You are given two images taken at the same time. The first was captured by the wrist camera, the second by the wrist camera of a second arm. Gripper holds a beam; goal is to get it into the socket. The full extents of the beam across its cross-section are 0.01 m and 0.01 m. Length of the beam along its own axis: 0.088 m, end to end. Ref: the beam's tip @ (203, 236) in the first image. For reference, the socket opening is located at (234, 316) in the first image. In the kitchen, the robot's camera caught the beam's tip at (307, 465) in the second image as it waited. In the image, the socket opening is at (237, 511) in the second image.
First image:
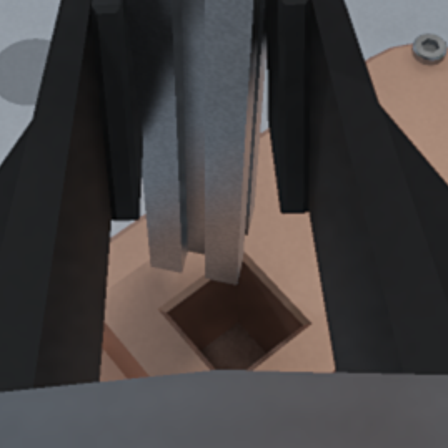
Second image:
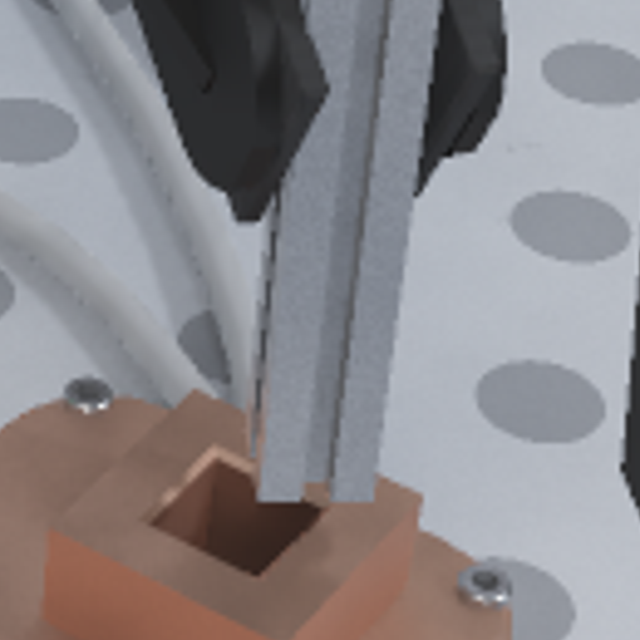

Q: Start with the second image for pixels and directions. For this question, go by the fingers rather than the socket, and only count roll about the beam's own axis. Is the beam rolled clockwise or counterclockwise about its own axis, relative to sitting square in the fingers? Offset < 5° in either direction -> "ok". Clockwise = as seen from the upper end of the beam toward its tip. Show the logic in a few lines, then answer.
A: Across its tip, its midline runs from (251, 466) to (364, 464)
Square in the fingers, that would run from (255, 475) to (360, 455)
So it's rolled about 15° clockwise
Answer: clockwise
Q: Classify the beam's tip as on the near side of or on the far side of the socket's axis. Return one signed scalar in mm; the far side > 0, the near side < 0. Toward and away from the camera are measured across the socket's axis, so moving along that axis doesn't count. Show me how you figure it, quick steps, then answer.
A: The second image: tip at (307, 465), socket at (237, 511)
The first image: tip at (203, 236), socket at (234, 316)
Let g be the gap along the axis, d the offset away from the second image's camera, and s the offset to the right in the second image
s ≈ 5.6 mm
In the second image it looks 4.8 mm out along the axis: 0.74 g + 0.67 d - 0.01 s = 4.8
In the first image it looks 8.9 mm out along the axis: 0.41 g - 0.84 d + 0.35 s = 8.9
Solving: g = 9.7 mm, d = -3.5 mm
Answer: -3.5
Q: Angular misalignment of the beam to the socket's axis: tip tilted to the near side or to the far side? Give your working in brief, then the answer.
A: If it were straight, the beam would be seen about 49° from end-on
It's seen about 51° from end-on
Its upper end leans 51 - 49 = 2° to the far side, so its tip points to the near side
Answer: near side
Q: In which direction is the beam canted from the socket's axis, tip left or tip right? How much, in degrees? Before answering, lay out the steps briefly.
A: Tip at (307, 465)
30 mm back along its center line: (340, 182)
If it were straight, that would be at (349, 190)
The difference has a component of 9.8 px left
At about 12.38 px/mm, that's 9.8 / 12.38 = 0.8 mm
Its upper end leans asin(0.8 / 30) = 2° that way, so its tip points right
Answer: right, 2°
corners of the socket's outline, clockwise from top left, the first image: (166, 309), (240, 255), (303, 322), (228, 381)
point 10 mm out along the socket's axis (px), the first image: (235, 279)
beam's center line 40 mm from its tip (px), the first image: (202, 32)
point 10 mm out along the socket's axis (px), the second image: (248, 428)
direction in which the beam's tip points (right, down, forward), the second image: [0.00, 0.77, 0.63]
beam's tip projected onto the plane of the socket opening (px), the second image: (295, 545)
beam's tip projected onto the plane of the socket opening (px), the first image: (204, 274)
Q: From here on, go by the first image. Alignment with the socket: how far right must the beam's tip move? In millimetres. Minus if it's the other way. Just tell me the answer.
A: 3.7
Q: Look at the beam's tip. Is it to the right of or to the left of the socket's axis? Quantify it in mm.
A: left, 3.7 mm
